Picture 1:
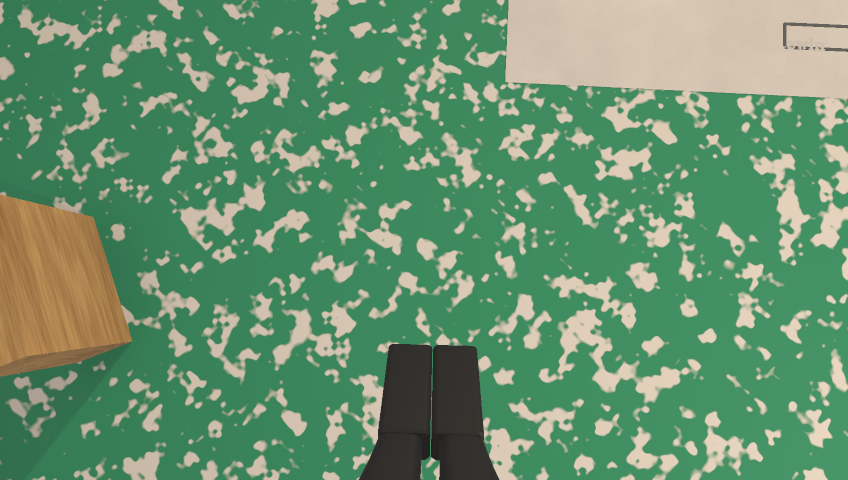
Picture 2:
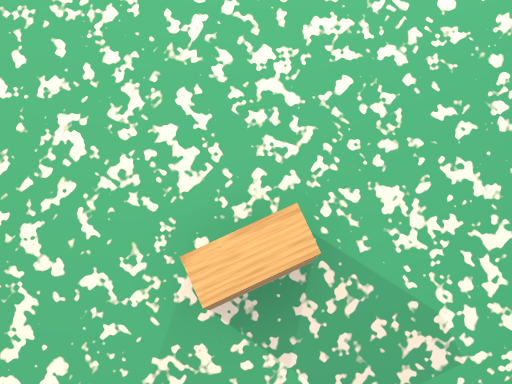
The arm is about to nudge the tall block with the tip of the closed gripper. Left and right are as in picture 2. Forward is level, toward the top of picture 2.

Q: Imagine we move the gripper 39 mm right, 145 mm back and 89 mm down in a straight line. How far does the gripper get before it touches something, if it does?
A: All the way
